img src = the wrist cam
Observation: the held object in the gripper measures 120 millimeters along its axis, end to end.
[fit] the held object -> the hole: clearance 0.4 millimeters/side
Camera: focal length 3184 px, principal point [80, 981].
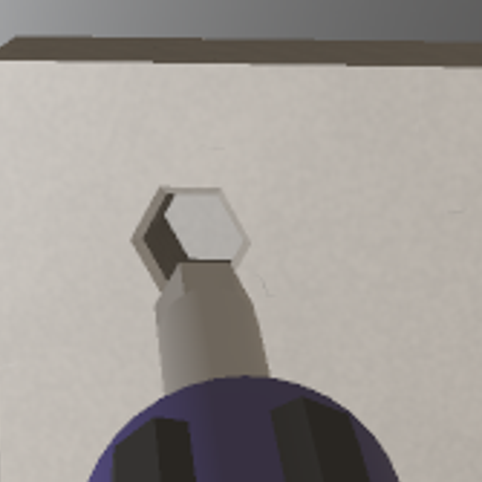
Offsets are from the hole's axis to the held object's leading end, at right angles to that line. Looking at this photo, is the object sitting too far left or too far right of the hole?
It's sitting too far right.
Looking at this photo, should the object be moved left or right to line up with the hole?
It should be moved left.
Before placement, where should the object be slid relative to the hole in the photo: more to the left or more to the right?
It should be slid more to the left.
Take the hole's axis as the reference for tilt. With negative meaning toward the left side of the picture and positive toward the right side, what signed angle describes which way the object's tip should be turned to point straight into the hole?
+14°
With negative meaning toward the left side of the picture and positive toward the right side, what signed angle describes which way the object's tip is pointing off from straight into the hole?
-14°
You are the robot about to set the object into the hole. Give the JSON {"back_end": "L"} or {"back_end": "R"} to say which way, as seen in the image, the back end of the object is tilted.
{"back_end": "R"}
